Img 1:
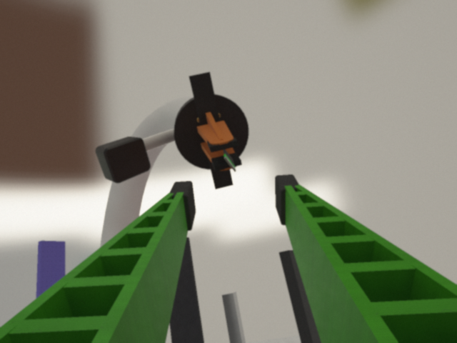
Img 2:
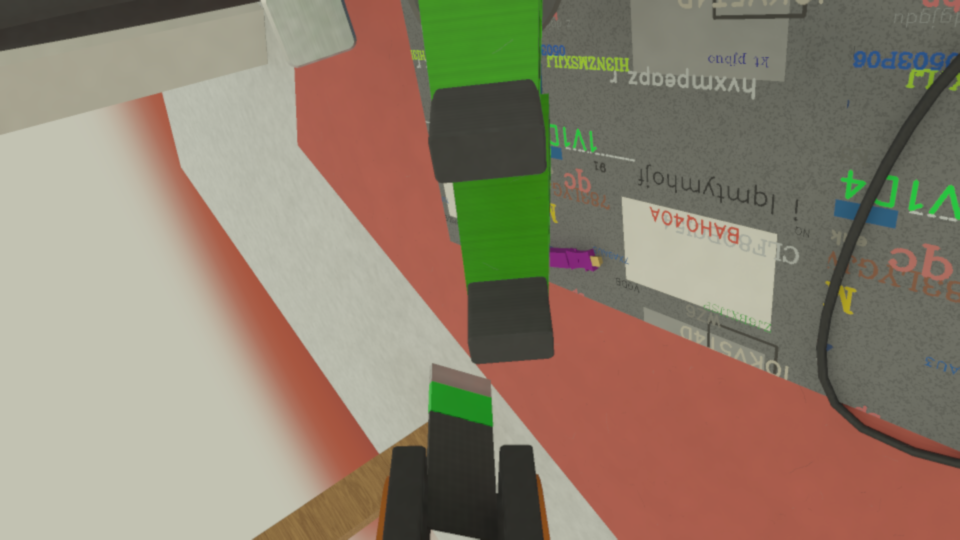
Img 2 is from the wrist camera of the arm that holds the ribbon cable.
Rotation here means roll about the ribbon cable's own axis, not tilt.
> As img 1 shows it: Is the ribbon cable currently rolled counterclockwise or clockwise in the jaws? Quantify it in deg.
Counterclockwise, 25°
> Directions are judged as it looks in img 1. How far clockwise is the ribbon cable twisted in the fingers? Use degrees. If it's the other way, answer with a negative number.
-25
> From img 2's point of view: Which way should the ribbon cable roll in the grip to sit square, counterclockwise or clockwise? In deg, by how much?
Counterclockwise, 25°
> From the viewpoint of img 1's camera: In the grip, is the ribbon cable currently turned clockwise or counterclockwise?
Counterclockwise
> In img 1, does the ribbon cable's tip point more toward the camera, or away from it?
Toward
